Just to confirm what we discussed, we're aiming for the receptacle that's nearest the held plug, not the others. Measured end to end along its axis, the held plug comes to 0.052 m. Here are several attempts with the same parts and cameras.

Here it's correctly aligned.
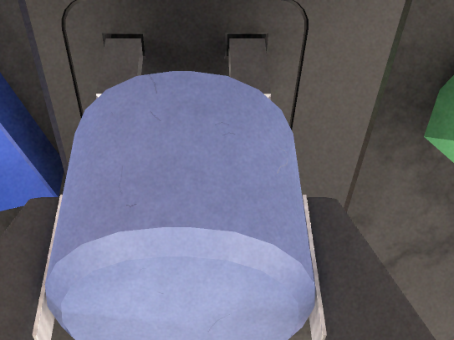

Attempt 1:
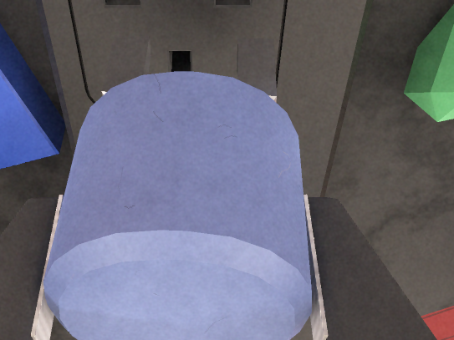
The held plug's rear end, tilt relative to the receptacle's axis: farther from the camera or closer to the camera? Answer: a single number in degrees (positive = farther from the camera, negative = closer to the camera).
2
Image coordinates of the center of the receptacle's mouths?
(179, 38)
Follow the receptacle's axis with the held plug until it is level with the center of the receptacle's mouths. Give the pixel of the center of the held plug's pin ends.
(195, 41)
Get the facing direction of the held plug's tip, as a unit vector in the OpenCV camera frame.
[0.04, -0.81, 0.59]

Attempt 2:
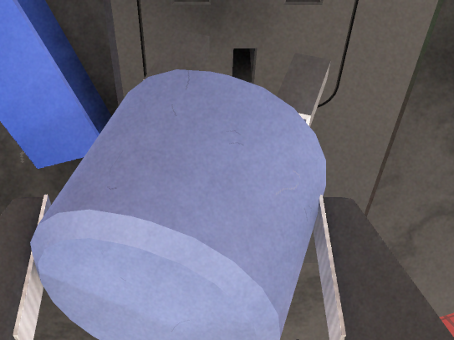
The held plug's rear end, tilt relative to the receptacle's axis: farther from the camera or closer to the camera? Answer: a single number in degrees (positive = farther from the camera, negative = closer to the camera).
-3
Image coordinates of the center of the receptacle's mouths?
(245, 35)
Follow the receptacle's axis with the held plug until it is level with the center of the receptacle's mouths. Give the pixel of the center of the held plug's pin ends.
(244, 45)
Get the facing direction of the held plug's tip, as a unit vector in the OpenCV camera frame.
[0.33, -0.75, 0.57]

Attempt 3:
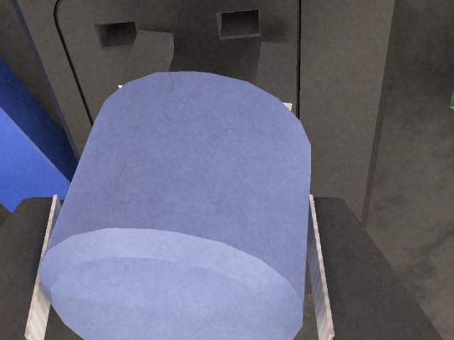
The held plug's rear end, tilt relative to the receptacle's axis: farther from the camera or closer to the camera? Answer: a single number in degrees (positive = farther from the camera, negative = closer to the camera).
1
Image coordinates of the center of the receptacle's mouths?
(185, 74)
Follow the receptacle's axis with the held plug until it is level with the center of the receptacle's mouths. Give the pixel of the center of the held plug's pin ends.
(215, 83)
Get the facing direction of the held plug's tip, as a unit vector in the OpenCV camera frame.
[0.15, -0.80, 0.58]

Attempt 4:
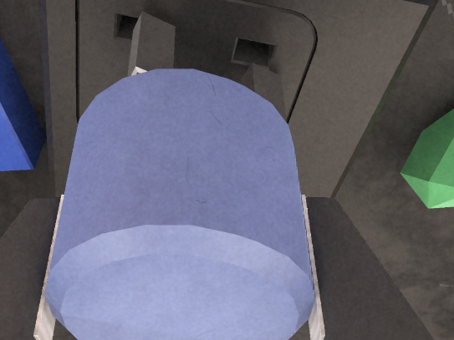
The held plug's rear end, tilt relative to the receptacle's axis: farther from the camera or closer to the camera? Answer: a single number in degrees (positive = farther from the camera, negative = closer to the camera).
0
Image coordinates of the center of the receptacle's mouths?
(187, 84)
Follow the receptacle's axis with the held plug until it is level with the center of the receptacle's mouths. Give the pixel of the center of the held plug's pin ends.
(187, 85)
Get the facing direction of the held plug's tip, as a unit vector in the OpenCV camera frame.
[0.00, -0.80, 0.60]

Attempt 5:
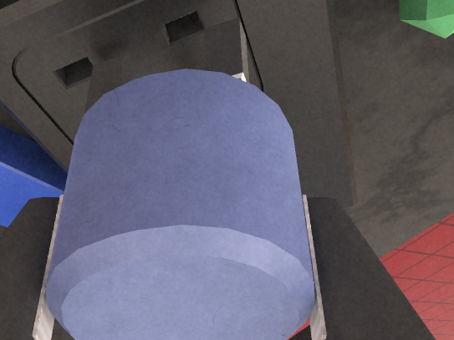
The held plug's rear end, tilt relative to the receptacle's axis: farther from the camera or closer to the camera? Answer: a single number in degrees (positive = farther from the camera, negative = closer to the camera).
-11
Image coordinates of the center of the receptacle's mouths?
(148, 84)
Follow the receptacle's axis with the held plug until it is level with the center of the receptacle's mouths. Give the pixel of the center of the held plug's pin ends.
(180, 68)
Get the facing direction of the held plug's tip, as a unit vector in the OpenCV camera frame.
[0.00, -0.80, 0.60]

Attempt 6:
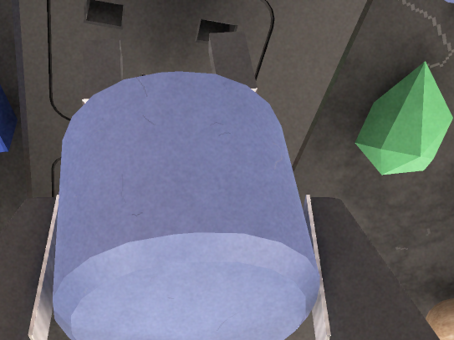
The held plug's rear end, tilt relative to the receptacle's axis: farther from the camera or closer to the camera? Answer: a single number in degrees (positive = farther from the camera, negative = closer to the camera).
0
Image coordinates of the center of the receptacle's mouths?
(154, 64)
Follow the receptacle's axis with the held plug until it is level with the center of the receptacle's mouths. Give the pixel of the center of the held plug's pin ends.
(169, 52)
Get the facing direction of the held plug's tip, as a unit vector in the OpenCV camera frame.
[-0.10, -0.81, 0.57]

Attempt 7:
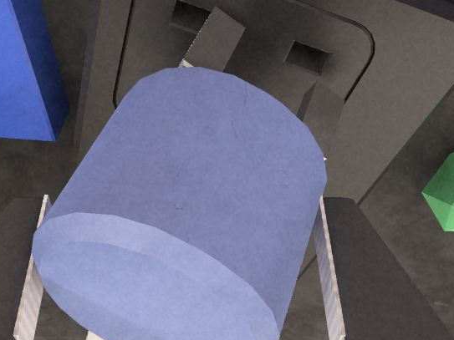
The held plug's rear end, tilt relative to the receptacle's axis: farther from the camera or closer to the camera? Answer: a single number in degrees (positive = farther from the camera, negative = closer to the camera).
2
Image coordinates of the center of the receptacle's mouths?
(233, 80)
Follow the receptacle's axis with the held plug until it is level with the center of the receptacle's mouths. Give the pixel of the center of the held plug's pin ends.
(250, 87)
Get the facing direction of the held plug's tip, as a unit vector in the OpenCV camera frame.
[0.33, -0.77, 0.55]
